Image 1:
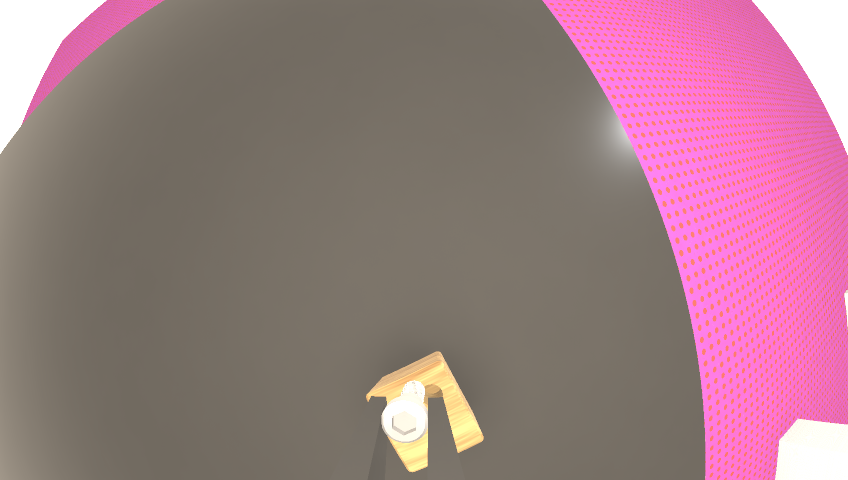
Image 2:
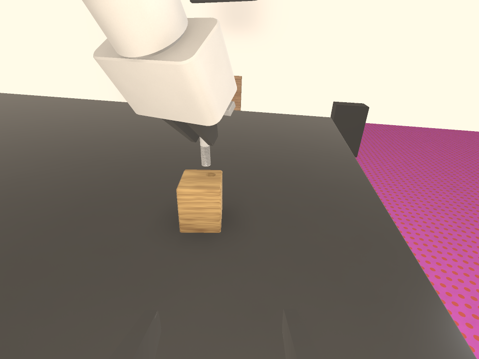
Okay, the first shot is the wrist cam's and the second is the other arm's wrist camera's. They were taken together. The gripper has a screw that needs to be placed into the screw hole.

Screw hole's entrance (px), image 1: [431, 394]
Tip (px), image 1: [414, 390]
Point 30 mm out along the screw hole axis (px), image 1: [431, 411]
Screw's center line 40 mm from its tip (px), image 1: [405, 419]
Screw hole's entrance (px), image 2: [210, 174]
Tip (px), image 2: [206, 164]
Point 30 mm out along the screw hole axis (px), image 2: [210, 147]
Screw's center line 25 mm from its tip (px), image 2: [204, 142]
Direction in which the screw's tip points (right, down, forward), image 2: [-0.01, 0.89, 0.45]
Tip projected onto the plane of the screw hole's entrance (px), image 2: [206, 171]
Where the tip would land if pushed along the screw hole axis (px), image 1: [415, 386]
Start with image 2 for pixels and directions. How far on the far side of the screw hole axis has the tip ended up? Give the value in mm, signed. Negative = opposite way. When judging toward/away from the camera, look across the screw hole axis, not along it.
7.5
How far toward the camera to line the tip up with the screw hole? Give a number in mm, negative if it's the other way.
7.5
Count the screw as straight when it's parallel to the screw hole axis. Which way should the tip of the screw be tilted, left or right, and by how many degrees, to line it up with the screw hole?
Left, 2 degrees
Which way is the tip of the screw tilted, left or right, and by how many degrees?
Right, 2 degrees
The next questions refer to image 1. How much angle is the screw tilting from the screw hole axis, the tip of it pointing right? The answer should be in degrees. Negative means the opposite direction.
1
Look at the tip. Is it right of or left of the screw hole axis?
Left
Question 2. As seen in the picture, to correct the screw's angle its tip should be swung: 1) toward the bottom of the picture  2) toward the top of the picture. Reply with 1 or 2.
1
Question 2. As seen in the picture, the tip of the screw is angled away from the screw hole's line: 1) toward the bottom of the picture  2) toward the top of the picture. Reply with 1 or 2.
2
